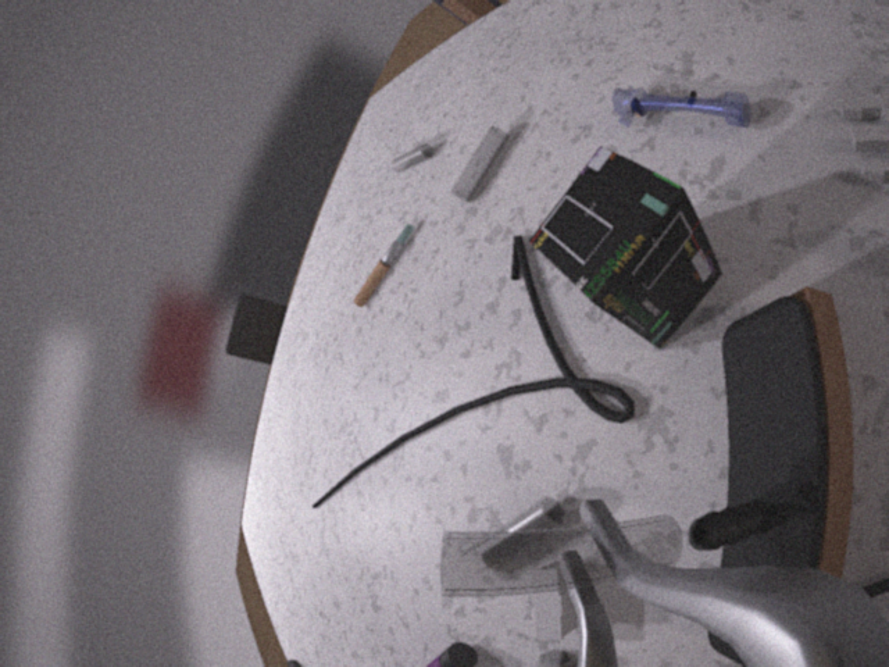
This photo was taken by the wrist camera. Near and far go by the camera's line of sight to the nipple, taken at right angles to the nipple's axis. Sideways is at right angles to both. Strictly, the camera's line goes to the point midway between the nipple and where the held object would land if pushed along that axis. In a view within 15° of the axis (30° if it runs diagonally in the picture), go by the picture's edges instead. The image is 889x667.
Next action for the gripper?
It's lined up and straight, so slide it straight on.
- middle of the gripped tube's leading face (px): x=665, y=542
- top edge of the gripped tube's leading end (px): x=662, y=514
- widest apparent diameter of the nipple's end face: 32 px
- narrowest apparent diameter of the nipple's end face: 21 px
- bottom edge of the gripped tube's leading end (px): x=667, y=569
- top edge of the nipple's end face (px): x=696, y=518
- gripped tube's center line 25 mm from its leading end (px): x=574, y=557
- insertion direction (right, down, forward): [1.00, 0.08, 0.01]
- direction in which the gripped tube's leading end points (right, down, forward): [1.00, 0.07, 0.03]
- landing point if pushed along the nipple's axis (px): x=698, y=534
